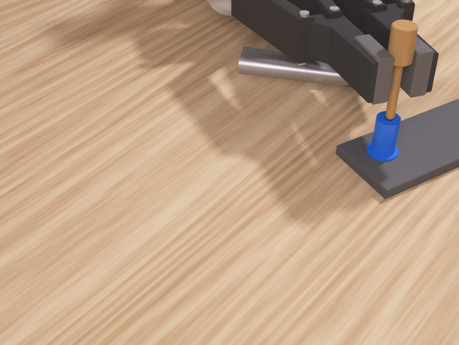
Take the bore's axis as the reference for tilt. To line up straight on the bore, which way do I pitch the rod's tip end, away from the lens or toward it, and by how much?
Away from the lens, 3°

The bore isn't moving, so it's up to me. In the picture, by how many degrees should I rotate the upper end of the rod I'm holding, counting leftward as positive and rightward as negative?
-2°

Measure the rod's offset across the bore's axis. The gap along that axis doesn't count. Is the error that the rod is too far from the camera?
No
